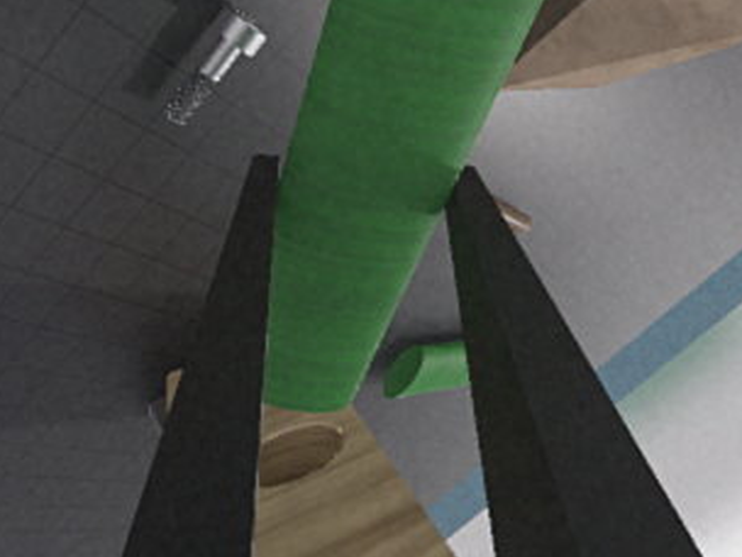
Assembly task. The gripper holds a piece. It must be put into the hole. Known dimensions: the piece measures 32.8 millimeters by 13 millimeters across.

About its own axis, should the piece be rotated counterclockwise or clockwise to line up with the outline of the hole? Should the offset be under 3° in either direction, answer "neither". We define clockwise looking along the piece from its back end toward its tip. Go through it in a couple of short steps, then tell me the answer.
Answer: Across its tip, its midline runs from (225,377) to (349,399)
Matched to the hole, that would run from (232,406) to (339,372)
So it's rolled about 32° clockwise
Final answer: counterclockwise
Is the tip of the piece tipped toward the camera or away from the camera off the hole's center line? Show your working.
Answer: If it were straight, the piece would be seen about 34° from end-on
It's seen about 40° from end-on
Its back end leans 40 - 34 = 6° away from the camera, so its tip points toward the camera
Final answer: toward
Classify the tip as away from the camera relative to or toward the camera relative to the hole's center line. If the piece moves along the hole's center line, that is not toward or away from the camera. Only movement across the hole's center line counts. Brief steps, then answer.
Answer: Tip at (287,388), hole at (291,453)
Gap along the axis ≈ 42.4 mm
Pushed straight in, it lands at (272,469)
Its miss has a component of 20.4 px toward the camera
Scale that way ≈ 3.11 px/mm
Offset = 20.4 / 3.11 = 6.6 mm
Final answer: toward
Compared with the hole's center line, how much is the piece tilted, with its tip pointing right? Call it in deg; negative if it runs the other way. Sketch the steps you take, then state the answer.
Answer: Tip at (287,388)
50 mm back along its center line: (343,240)
If it were straight, that would be at (314,251)
The difference has a component of 26.6 px right
At about 4.93 px/mm, that's 26.6 / 4.93 = 5.4 mm
Its back end leans asin(5.4 / 50) = 6° that way, so its tip points left
Final answer: -6
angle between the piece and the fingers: 90°
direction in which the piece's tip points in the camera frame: [-0.18, 0.74, 0.65]
